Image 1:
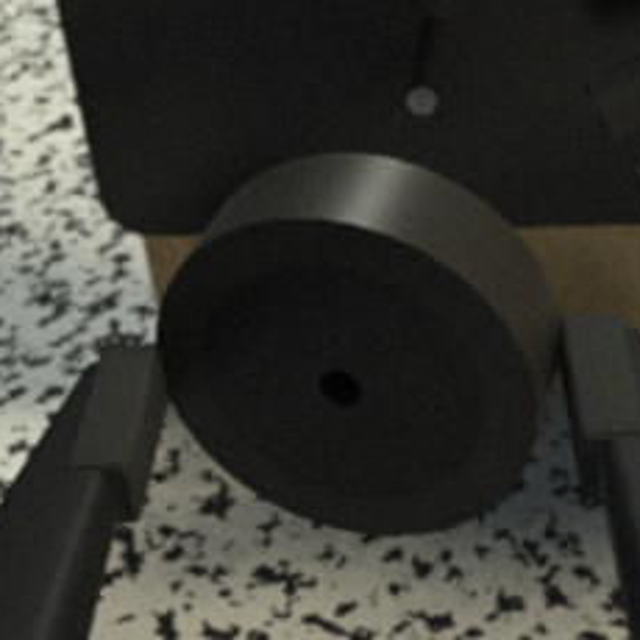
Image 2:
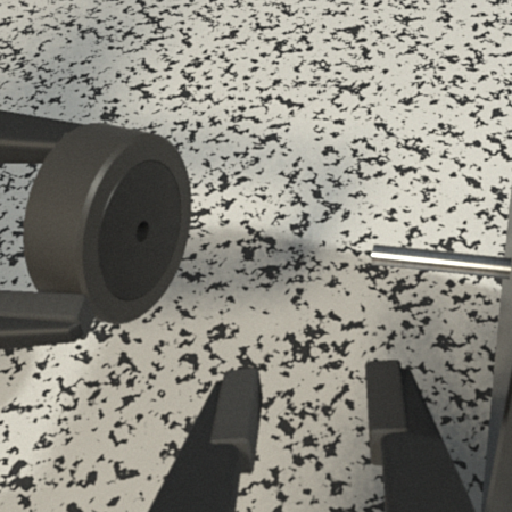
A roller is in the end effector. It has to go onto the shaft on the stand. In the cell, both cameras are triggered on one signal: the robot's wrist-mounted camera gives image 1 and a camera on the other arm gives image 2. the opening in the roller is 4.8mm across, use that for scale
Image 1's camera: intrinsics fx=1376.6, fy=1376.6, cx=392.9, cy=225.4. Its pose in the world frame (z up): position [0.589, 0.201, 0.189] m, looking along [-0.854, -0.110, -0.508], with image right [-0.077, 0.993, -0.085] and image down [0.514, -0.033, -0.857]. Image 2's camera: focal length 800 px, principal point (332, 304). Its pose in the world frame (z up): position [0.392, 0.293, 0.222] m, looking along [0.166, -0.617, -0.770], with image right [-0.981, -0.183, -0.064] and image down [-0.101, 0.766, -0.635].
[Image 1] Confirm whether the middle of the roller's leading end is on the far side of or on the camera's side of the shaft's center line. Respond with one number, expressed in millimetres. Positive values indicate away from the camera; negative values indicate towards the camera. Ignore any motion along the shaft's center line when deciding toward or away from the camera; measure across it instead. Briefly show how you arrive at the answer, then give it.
Image 1: leading end at (378, 312), shaft at (422, 101)
Image 2: leading end at (142, 231), shaft at (373, 254)
Let g be the gap along the axis, d the offset away from image 1's camera, and s the offset to the right in image 1
s ≈ -0.8 mm
In image 1 it looks 24.2 mm out along the axis: 0.44 g + 0.9 d = 24.2
In image 2 it looks 49.9 mm out along the axis: 0.99 g - 0.12 d + 0.06 s = 49.9
Solving: g = 50.7 mm, d = 2.1 mm
=> 2.1

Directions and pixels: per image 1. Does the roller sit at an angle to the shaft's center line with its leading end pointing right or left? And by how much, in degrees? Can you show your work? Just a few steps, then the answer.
Leading end at (378, 312)
10 mm back along its center line: (351, 367)
If it were straight, that would be at (368, 366)
The difference has a component of 16.9 px left
At about 9.4 px/mm, that's 16.9 / 9.4 = 1.8 mm
Its back end leans asin(1.8 / 10) = 10° that way, so its leading end points right
=> right, 10°

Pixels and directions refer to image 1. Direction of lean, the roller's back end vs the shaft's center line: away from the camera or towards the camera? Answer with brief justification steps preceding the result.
If it were straight, the roller would be seen about 35° from end-on
It's seen about 40° from end-on
Its back end leans 40 - 35 = 5° away from the camera, so its leading end points towards the camera
=> away
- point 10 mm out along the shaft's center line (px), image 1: (416, 133)
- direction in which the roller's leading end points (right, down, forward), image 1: [0.28, -0.53, 0.80]
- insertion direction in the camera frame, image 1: [0.09, -0.51, 0.85]
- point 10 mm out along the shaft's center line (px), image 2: (324, 249)
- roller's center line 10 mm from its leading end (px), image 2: (104, 221)
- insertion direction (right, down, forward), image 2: [0.98, 0.11, -0.18]
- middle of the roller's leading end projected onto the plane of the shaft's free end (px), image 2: (374, 255)
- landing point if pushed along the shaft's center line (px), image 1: (414, 112)
